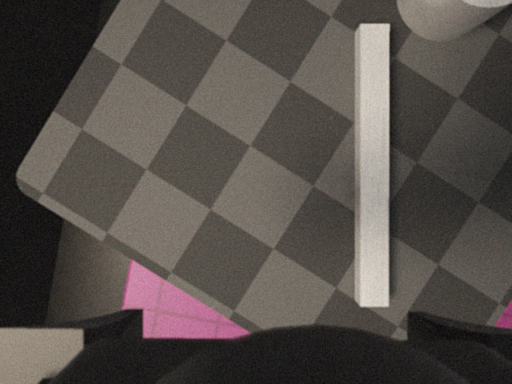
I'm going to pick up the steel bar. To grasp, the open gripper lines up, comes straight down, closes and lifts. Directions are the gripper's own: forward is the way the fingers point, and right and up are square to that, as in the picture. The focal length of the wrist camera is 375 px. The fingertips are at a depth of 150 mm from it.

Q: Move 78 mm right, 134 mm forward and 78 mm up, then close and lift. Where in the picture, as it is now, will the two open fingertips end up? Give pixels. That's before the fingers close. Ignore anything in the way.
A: (300, 153) and (440, 155)

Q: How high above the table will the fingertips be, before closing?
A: 7 mm

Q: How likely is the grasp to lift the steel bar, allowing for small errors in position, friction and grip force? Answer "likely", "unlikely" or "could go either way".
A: likely
